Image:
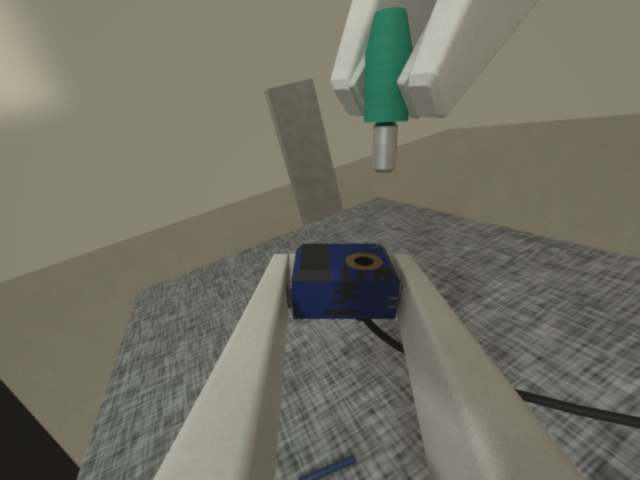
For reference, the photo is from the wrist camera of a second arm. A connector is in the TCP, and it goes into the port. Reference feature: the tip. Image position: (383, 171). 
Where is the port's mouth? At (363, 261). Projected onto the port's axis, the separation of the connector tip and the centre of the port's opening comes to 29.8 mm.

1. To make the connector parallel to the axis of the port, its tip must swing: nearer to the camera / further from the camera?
further
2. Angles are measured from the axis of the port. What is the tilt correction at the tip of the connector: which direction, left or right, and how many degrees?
Left, 2.4°
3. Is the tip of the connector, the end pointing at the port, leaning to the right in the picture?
Yes
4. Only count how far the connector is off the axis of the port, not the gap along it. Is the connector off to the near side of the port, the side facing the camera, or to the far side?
near
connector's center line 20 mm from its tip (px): (387, 76)
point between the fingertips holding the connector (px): (382, 102)
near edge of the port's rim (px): (363, 265)
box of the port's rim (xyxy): [353, 256, 374, 266]
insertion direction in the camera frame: [0.00, 0.91, 0.41]
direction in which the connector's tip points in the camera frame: [0.04, 0.93, 0.37]
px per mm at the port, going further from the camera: 1.5
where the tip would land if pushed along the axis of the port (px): (374, 279)
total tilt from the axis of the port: 3.0°
